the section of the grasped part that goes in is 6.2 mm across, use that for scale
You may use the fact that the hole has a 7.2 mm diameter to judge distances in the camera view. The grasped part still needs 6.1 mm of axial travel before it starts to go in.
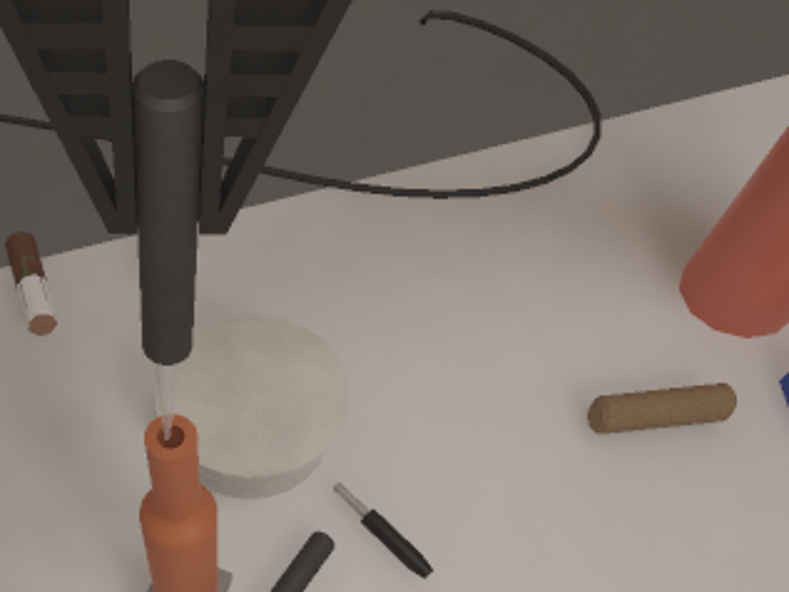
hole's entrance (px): (170, 436)
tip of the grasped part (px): (167, 438)
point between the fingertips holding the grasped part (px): (167, 222)
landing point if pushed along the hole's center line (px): (168, 451)
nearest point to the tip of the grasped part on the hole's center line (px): (169, 423)
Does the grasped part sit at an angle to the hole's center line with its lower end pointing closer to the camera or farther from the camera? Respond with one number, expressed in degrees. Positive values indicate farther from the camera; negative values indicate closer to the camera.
0
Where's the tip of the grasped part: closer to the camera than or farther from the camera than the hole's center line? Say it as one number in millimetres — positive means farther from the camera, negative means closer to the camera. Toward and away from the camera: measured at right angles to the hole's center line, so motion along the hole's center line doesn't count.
-4.4
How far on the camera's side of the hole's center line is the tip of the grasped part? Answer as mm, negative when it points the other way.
4.4
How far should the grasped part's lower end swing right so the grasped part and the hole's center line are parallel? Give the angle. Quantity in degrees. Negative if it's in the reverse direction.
4
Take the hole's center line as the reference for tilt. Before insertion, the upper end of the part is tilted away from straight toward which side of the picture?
Right
